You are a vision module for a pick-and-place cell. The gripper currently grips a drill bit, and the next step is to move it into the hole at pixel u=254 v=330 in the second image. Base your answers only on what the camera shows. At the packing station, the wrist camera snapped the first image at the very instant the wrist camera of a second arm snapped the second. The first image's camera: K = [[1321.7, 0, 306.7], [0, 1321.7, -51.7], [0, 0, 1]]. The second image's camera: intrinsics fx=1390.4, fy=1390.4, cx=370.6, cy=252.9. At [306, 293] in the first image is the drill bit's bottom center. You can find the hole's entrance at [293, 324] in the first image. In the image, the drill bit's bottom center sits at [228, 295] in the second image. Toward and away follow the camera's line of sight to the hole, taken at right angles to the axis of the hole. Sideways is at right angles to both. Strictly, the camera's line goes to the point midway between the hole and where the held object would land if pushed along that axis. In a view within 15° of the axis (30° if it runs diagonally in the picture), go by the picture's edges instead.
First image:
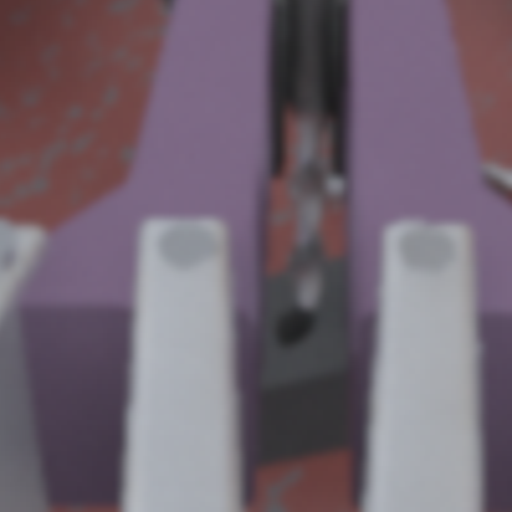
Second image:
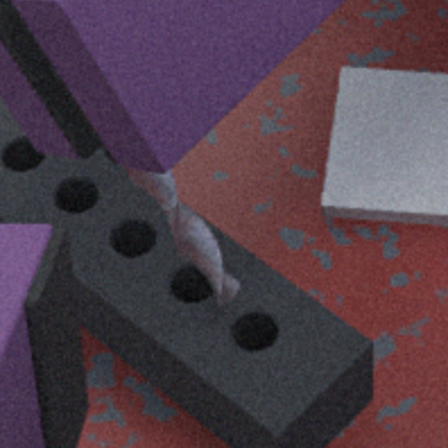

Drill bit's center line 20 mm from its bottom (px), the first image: [307, 173]
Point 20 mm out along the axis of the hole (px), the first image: [219, 224]
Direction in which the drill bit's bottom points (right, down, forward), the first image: [-0.01, 0.85, 0.53]
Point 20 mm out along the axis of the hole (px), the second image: [244, 241]
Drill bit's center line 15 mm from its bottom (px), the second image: [175, 211]
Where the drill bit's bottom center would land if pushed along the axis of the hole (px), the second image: [231, 314]
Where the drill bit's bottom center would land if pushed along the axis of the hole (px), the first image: [322, 315]
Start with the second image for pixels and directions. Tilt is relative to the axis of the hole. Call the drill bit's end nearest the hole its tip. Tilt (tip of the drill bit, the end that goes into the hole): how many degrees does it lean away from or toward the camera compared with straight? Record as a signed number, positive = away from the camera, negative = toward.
-19°
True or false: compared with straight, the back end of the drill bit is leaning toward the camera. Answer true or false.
false
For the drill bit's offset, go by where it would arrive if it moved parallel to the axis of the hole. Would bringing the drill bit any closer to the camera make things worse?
No
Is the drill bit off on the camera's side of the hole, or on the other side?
the other side
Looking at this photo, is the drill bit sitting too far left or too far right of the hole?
It's sitting too far left.
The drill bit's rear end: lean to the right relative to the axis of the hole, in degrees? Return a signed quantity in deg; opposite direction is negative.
-20
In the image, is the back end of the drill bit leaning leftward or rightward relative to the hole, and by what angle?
Leftward, 20°
